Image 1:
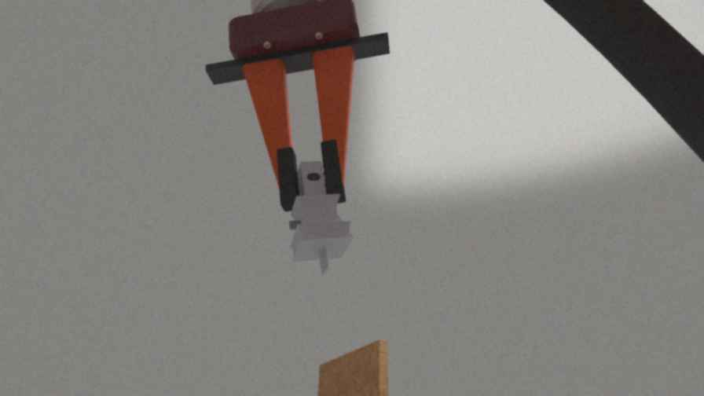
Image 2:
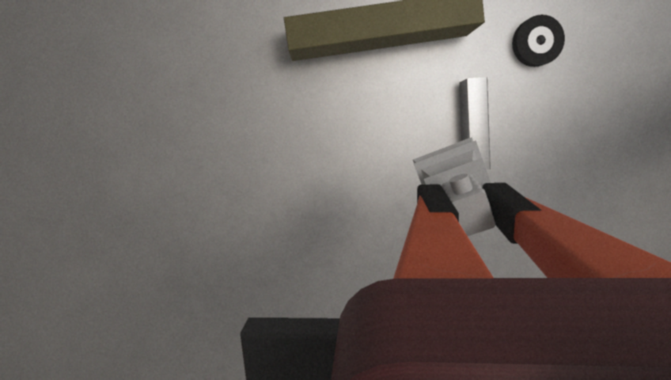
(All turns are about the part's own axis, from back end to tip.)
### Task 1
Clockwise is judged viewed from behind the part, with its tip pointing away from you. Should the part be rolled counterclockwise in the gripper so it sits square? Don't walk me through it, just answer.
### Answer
no
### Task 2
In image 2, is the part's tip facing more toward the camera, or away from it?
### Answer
away
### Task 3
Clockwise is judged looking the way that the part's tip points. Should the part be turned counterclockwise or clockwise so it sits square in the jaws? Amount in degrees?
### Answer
clockwise, 20°
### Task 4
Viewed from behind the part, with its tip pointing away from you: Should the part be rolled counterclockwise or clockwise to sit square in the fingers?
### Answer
clockwise
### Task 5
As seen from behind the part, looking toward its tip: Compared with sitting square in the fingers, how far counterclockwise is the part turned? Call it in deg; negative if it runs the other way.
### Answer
20
